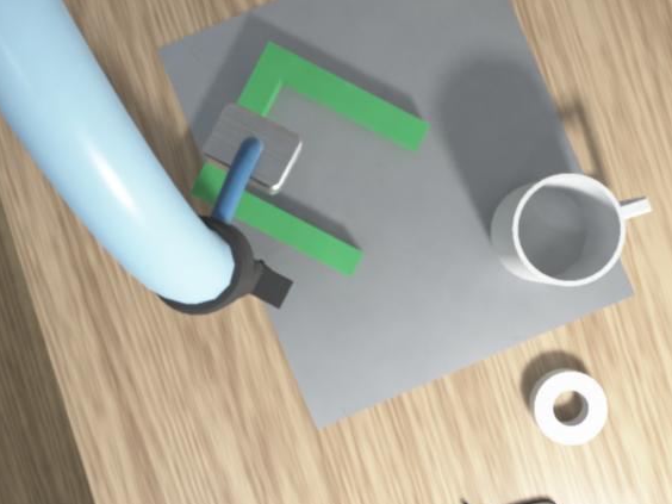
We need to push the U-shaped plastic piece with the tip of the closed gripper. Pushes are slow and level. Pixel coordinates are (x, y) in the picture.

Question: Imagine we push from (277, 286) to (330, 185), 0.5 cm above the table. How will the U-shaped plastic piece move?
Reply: It slides, and turns counterclockwise by about 20° (seen from above).
